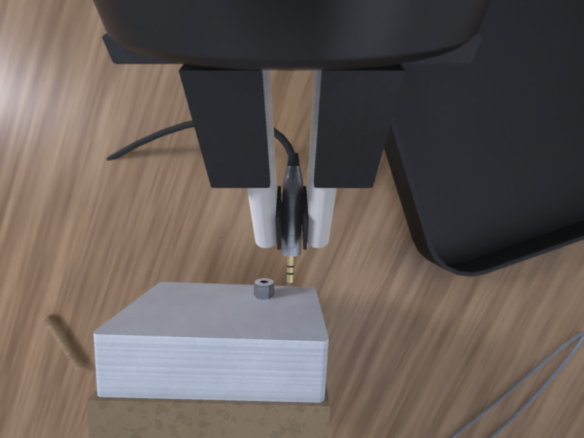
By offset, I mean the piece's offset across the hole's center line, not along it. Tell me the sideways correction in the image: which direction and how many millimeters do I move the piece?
Left, 12.6 mm
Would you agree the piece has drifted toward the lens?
Yes
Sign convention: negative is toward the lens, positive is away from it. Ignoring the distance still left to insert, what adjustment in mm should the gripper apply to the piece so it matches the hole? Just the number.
5.6
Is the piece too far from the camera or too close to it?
Too close to the camera, by 5.6 mm.
